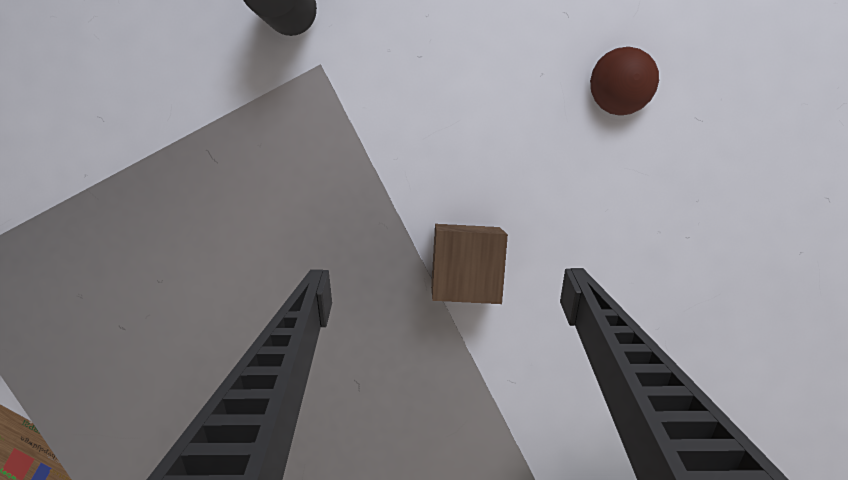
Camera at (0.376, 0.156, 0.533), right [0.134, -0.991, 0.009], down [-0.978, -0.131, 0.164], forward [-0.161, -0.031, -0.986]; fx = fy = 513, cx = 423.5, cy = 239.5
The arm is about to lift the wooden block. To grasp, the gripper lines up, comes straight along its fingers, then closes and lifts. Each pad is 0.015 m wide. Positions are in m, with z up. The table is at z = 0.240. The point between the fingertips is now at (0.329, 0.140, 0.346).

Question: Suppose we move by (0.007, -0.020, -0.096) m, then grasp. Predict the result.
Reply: It's held firmly, and lifts cleanly.

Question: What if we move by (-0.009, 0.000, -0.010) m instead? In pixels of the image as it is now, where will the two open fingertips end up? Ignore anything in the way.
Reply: (332, 300) and (551, 299)

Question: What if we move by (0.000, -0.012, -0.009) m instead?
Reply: (365, 284) and (586, 282)

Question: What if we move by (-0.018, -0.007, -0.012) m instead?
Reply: (348, 325) and (563, 323)

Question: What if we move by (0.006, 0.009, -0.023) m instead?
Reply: (321, 255) and (529, 254)

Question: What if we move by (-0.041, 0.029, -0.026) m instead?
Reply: (265, 354) and (463, 352)

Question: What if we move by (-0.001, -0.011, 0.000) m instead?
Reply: (358, 292) and (588, 291)

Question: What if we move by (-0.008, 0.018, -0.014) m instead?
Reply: (290, 292) and (505, 290)
